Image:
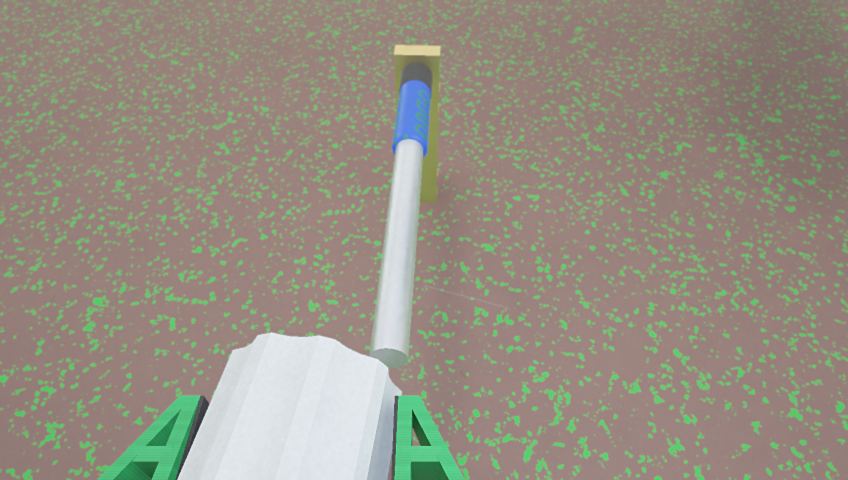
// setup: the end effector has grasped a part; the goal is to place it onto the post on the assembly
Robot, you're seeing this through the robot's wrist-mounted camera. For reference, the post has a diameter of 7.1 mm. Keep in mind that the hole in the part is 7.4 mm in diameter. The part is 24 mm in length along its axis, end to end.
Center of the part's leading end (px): (316, 380)
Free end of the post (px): (388, 358)
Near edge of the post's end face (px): (391, 348)
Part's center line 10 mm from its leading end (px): (300, 436)
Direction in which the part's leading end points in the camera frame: [0.12, -0.72, 0.69]
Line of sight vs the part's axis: 64 degrees
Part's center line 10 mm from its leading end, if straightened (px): (305, 436)
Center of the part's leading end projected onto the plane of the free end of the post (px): (321, 353)
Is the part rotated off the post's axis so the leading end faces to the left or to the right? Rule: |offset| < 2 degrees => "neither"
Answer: Right
